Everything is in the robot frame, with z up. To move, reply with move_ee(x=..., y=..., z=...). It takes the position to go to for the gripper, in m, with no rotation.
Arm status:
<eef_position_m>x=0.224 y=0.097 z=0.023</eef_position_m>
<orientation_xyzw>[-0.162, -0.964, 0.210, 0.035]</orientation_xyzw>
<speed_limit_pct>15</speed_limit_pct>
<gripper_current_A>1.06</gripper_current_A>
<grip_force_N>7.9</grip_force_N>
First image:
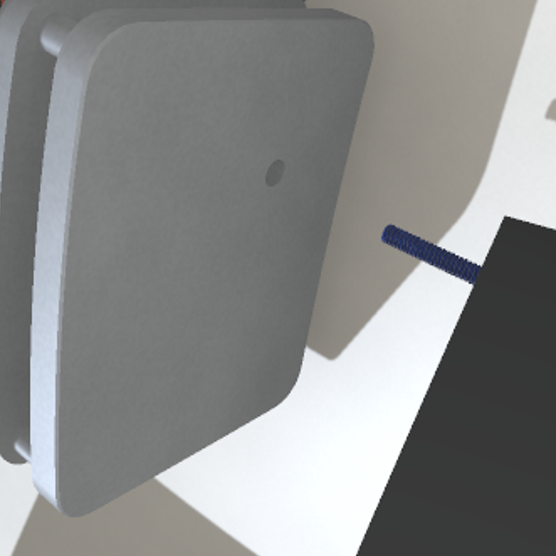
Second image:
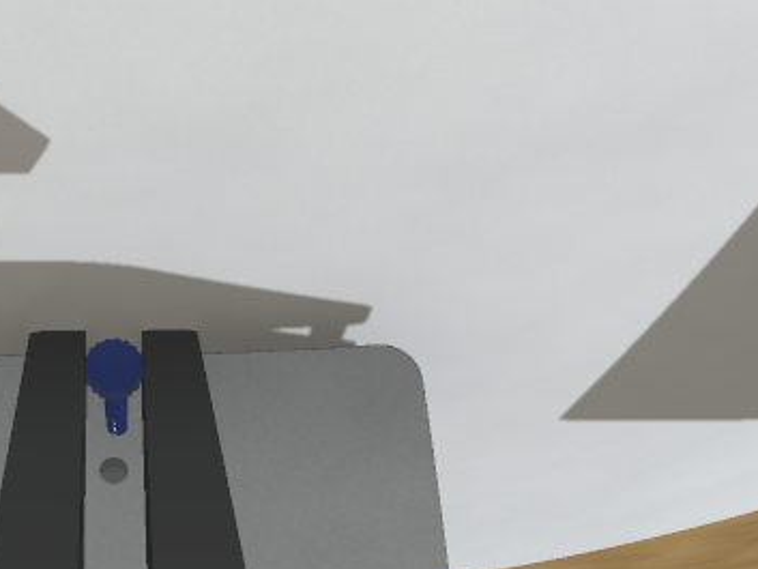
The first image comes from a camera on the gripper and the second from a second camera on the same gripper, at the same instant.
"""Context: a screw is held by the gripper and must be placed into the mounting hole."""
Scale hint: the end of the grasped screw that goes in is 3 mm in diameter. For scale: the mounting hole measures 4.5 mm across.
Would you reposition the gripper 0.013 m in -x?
move_ee(x=0.211, y=0.097, z=0.023)
